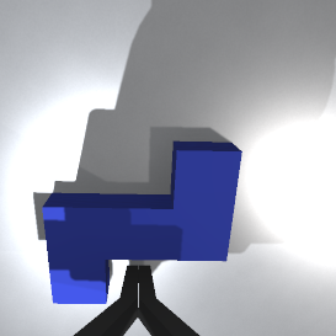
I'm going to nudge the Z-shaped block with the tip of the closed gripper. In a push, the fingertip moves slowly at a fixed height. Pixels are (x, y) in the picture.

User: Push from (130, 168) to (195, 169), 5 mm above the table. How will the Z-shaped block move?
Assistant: It slides, and turns clockwise by about 15° (seen from above).
